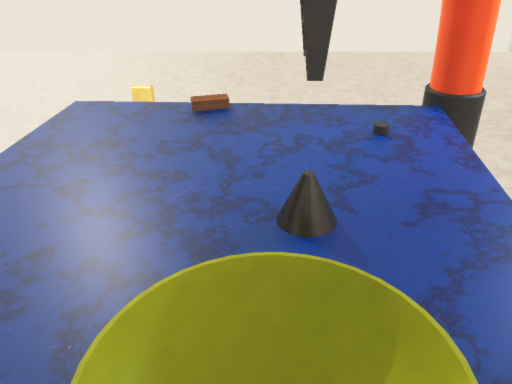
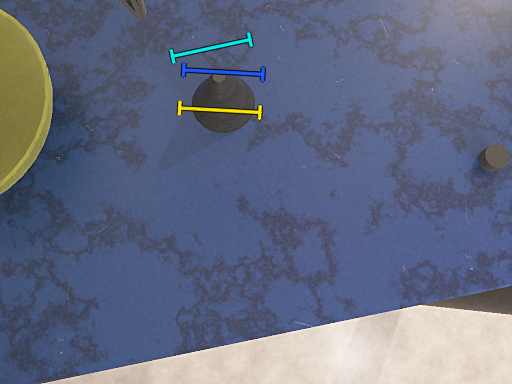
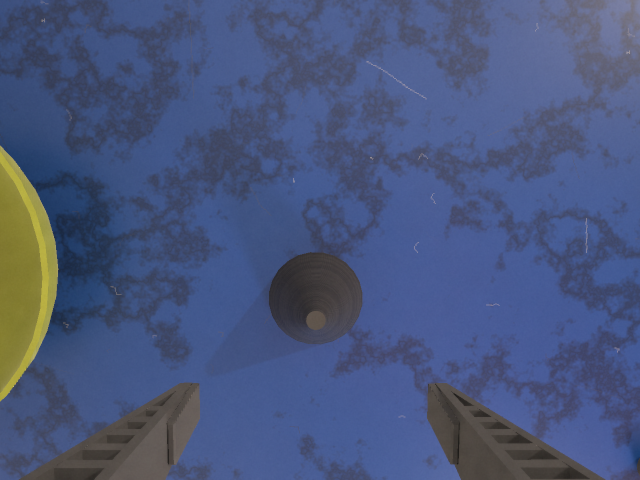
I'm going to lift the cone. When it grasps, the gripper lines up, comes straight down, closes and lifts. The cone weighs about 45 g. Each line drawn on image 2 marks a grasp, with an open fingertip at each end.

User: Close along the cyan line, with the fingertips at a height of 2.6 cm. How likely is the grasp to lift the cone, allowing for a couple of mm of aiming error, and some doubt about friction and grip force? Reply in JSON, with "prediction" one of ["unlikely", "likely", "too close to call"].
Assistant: {"prediction": "unlikely"}
